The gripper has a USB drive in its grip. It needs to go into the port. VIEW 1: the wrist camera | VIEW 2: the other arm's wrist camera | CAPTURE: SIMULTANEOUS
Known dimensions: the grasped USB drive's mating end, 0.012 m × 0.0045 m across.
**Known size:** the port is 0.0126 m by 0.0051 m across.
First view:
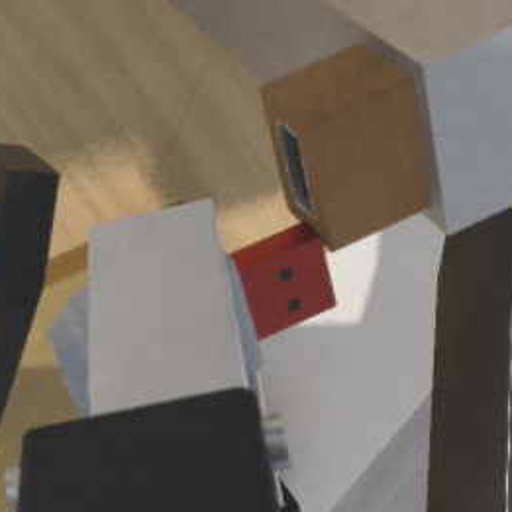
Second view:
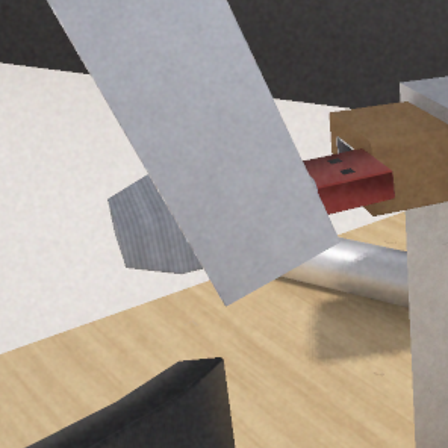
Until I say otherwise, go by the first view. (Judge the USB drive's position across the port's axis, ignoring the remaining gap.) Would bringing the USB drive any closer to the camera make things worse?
No

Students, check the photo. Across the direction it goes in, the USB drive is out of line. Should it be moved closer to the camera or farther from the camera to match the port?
Closer

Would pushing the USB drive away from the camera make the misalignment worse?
Yes

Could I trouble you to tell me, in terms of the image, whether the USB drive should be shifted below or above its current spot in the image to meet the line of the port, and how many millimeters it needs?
Above, 12.2 mm

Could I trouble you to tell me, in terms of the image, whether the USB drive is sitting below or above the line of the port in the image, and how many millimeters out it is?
Below, 12.2 mm

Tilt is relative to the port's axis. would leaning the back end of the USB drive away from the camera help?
no

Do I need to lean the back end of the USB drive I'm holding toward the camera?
Yes.

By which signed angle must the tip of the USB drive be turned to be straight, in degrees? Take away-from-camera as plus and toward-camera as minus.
+2°
